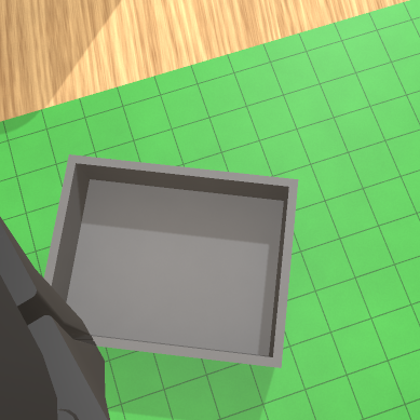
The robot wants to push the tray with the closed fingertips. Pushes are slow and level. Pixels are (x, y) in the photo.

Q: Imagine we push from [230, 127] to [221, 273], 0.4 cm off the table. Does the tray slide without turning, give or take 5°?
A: No
